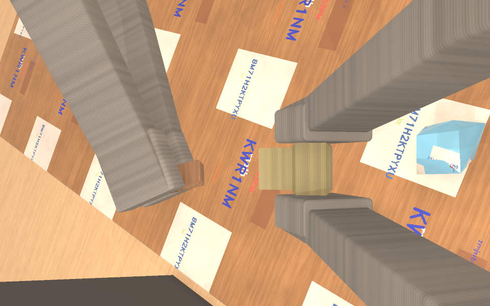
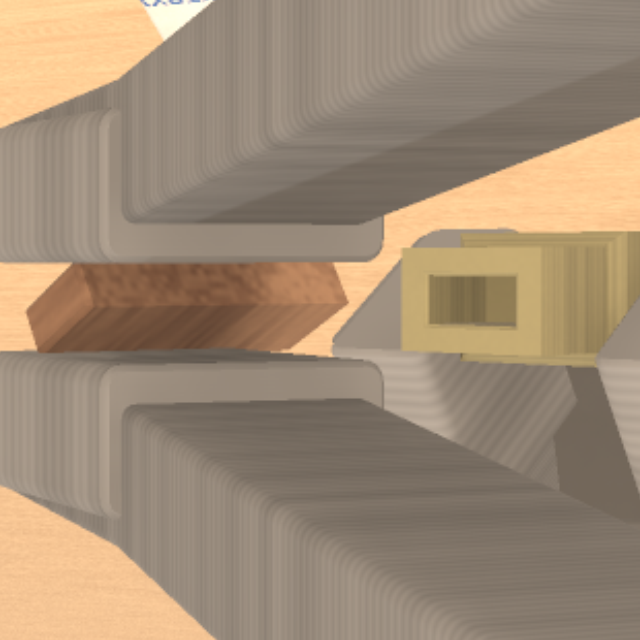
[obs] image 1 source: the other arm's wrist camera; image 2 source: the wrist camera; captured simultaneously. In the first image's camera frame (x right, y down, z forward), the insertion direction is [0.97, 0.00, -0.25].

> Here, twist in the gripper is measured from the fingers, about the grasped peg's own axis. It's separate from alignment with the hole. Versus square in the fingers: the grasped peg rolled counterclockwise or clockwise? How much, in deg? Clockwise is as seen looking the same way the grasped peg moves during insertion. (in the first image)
counterclockwise, 29.4°
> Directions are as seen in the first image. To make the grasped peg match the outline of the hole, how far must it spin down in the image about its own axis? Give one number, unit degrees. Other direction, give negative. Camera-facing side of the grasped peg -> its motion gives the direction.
29.4
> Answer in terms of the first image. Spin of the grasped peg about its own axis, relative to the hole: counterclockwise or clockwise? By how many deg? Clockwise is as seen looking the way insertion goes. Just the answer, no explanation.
counterclockwise, 29.4°
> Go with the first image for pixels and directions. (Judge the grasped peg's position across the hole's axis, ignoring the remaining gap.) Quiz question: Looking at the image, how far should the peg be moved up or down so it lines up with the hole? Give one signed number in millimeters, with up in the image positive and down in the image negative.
+1.5 mm
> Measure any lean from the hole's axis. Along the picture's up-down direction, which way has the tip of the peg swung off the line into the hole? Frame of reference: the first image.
Upward
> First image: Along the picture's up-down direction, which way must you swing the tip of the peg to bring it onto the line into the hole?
Downward
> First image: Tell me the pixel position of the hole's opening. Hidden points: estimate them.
(261, 168)
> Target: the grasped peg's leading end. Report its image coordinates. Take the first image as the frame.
(202, 172)
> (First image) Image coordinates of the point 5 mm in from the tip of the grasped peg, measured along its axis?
(189, 175)
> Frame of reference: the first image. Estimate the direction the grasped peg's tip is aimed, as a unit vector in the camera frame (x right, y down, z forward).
[0.94, -0.24, -0.25]
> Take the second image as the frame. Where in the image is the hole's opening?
(469, 300)
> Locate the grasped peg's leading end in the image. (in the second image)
(313, 304)
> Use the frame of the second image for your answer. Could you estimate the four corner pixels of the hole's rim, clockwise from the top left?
(426, 275), (513, 275), (514, 326), (426, 324)
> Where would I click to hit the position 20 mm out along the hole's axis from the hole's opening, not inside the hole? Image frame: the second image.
(343, 304)
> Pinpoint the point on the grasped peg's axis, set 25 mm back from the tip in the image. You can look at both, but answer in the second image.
(70, 308)
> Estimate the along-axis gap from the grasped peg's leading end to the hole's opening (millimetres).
22.1 mm
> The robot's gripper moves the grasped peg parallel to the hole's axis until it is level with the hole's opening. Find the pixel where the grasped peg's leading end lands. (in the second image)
(454, 300)
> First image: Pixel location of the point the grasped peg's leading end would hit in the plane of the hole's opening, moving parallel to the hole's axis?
(261, 172)
